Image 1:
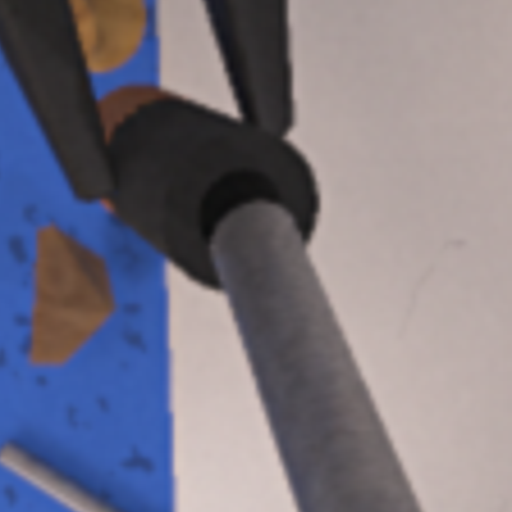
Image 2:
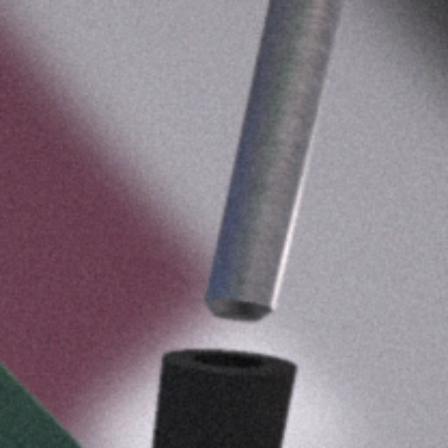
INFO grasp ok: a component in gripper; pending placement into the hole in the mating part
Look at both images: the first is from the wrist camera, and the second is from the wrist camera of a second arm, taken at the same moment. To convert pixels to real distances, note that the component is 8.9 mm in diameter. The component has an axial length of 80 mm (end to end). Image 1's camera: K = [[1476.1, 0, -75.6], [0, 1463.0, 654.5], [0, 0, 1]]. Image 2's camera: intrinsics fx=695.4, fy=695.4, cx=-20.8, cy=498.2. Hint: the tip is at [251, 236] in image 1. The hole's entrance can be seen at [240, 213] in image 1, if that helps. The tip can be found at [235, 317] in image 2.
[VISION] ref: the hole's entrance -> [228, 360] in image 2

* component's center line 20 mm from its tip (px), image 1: [287, 328]
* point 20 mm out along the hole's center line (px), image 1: [298, 248]
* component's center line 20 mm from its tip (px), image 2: [271, 159]
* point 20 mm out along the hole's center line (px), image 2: [253, 197]
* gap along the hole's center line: 5 mm
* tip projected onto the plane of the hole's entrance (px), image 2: [229, 358]
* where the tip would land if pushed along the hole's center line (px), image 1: [237, 226]

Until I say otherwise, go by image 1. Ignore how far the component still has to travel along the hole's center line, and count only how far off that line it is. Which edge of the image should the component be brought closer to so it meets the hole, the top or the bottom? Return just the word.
top

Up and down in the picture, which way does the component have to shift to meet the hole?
Up

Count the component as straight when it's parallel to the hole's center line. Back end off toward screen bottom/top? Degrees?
Toward screen bottom, 15°

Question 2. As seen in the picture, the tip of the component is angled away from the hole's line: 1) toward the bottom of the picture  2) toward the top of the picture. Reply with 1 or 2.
2
